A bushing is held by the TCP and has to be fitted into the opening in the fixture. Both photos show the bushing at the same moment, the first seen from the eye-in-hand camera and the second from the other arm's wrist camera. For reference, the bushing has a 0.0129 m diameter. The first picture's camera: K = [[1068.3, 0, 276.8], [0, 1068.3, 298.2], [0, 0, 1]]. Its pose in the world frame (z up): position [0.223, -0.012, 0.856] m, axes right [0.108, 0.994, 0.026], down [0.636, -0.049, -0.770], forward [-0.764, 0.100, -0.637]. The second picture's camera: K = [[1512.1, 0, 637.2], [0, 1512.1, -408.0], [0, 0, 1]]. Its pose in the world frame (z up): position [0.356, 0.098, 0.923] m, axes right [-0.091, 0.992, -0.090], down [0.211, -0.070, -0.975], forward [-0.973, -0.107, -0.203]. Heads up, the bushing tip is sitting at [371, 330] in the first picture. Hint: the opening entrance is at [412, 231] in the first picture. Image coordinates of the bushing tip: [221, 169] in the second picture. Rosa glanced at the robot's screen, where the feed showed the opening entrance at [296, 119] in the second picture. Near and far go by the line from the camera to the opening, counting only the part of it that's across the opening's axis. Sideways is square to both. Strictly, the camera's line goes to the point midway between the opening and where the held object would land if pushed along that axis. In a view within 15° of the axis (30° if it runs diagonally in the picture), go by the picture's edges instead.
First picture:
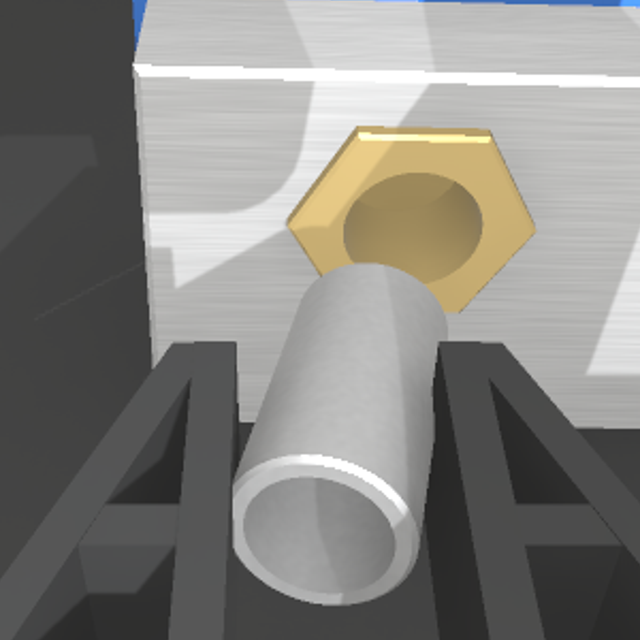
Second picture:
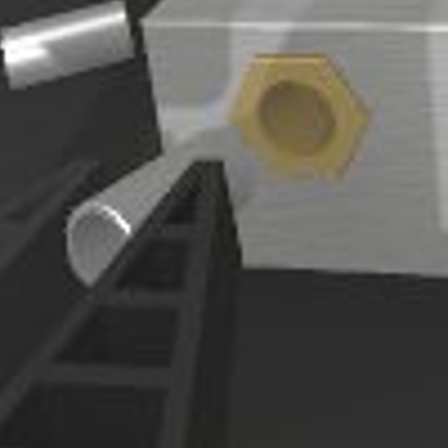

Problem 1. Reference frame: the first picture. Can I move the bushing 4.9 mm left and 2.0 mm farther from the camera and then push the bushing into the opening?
Not yet. That move goes the wrong way. Swing the bushing's tail end 10 degrees right and 10 degrees farther from the camera, pivoting on its tip. Shift the bushing 4.9 mm right and 2.0 mm farther from the camera. Then guide it straight in.
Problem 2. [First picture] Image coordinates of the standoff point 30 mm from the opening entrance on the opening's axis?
[452, 467]
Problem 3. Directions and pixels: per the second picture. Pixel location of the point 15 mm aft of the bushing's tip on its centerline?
[151, 214]
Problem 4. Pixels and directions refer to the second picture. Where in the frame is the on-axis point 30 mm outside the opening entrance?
[209, 235]
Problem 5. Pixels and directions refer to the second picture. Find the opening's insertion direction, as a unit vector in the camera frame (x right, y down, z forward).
[0.20, -0.22, 0.96]
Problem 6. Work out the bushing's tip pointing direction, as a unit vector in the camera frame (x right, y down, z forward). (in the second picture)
[0.41, -0.09, 0.91]
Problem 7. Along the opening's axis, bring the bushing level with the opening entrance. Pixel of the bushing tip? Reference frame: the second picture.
[266, 112]
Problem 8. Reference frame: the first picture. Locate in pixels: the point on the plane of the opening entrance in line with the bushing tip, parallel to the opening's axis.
[359, 221]
